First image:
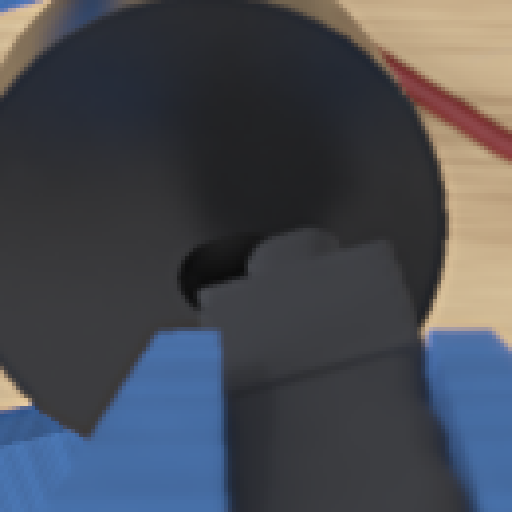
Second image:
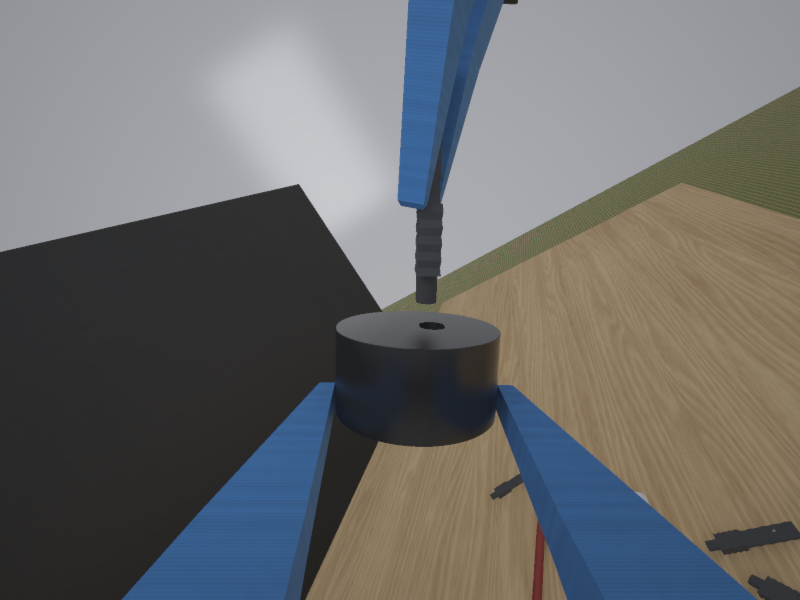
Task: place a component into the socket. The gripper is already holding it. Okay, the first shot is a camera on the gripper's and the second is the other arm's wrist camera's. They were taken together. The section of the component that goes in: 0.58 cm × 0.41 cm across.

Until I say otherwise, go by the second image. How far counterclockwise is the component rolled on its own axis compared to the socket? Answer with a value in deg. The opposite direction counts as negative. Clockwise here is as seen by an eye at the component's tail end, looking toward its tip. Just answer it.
-2

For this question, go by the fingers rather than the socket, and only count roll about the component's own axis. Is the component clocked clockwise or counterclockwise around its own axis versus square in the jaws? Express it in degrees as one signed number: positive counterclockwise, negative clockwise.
+15

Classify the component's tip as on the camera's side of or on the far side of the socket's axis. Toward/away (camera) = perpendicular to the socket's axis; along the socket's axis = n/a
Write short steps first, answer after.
The second image: tip at (425, 301), socket at (431, 325)
The first image: tip at (296, 262), socket at (230, 273)
Let g be the gap along the axis, d the offset away from the second image's camera, and s the offset to the right in the second image
s ≈ -1.4 mm
In the second image it looks 4.8 mm out along the axis: 0.97 g + 0.22 d = 4.8
In the first image it looks 4.0 mm across the axis (right is positive): 1.0 d + 0.04 s = 4.0
Solving: g = 4.0 mm, d = 4.1 mm
Answer: Far side
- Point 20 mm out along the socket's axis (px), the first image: (254, 419)
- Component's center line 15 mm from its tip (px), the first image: (316, 371)
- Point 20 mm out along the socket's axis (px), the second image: (435, 219)
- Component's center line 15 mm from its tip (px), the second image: (428, 225)
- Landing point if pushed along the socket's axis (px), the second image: (425, 320)
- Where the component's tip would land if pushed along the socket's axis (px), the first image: (290, 239)
